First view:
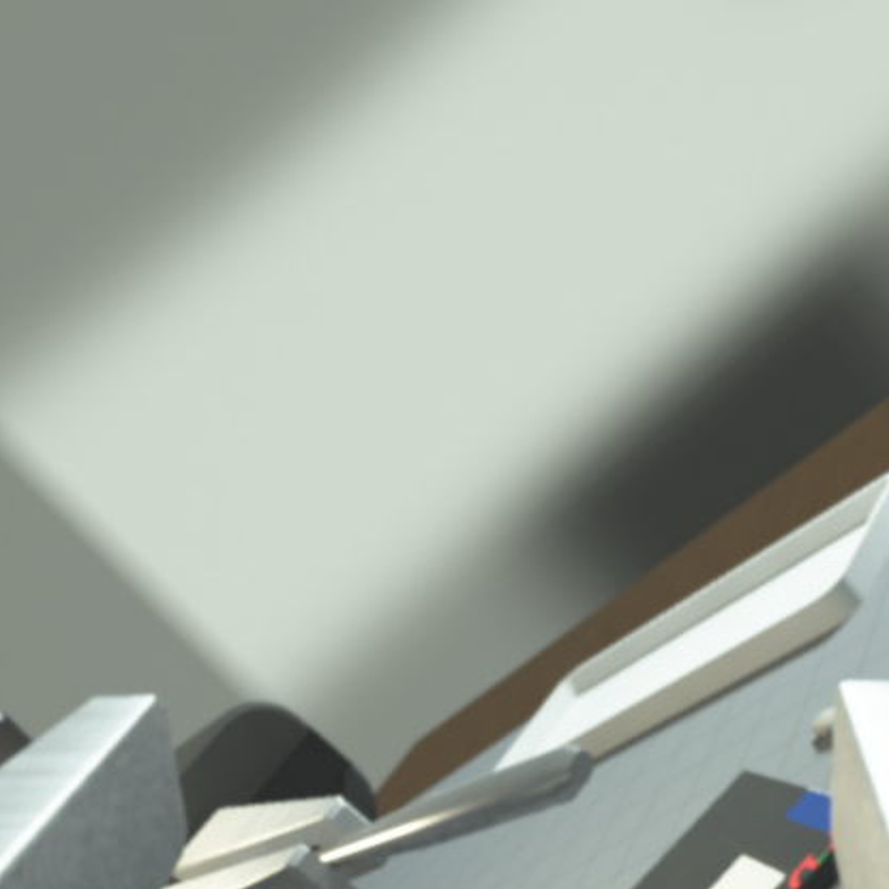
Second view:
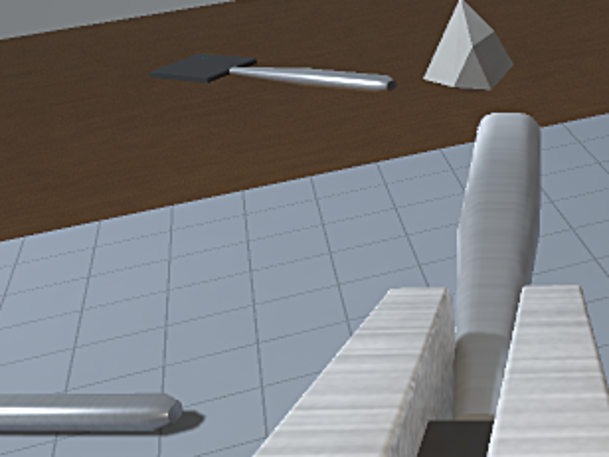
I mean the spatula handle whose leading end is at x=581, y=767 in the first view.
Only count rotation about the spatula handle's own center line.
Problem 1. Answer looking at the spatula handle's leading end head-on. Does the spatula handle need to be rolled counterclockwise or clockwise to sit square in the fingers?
clockwise
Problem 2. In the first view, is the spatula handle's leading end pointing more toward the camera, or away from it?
toward
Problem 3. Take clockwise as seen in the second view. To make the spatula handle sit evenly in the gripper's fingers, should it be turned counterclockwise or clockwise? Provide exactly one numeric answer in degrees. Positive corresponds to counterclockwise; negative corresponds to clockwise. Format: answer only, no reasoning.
4
